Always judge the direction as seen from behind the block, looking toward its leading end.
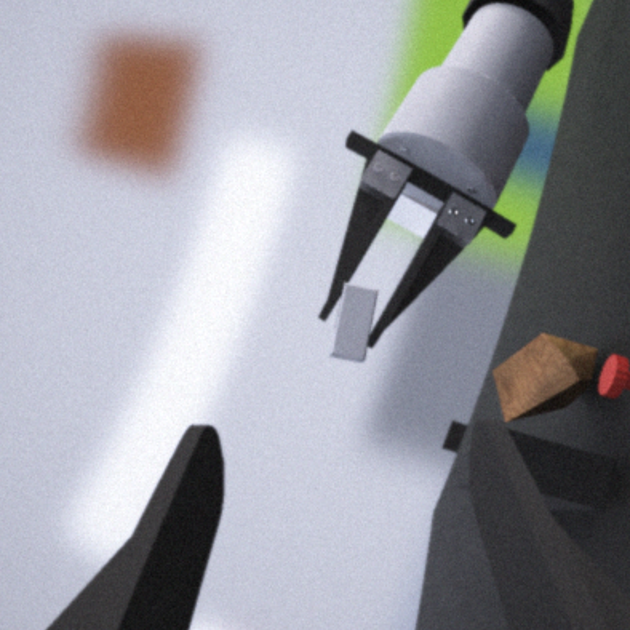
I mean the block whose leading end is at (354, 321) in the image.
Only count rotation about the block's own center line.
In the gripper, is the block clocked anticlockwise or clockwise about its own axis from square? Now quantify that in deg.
Clockwise, 19°

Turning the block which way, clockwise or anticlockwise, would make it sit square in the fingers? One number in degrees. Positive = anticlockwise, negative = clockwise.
19
